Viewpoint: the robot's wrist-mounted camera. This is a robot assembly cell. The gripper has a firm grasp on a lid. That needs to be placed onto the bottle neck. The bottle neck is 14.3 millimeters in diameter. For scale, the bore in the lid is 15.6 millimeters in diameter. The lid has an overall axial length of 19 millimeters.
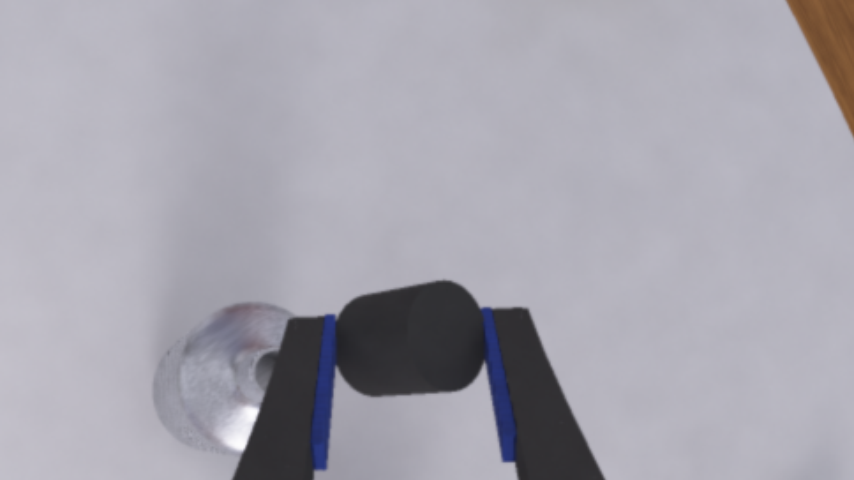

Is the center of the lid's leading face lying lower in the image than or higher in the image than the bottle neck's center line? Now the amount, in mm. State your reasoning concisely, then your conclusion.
Leading end at [372, 345], bottle neck at [276, 372]
Gap along the axis ≈ 79.4 mm
Pushed straight on, it lands at [277, 373]
Its miss has a component of 0.7 px down in the image
Scale that way ≈ 3.82 px/mm
Offset = 0.7 / 3.82 = 0.2 mm
Answer: Lower, 0.2 mm
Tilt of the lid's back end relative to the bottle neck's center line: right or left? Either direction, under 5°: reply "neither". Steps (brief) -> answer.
Leading end at [372, 345]
10 mm back along its center line: [410, 340]
If it were straight, that would be at [390, 340]
The difference has a component of 20.6 px right
At about 5.57 px/mm, that's 20.6 / 5.57 = 3.7 mm
Its back end leans asin(3.7 / 10) = 22° that way, so its leading end points left
Answer: Right
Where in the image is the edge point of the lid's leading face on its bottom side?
[372, 396]
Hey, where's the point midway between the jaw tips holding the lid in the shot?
[408, 323]
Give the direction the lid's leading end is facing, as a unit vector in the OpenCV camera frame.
[-0.64, 0.19, 0.74]
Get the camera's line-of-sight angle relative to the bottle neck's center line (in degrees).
13°
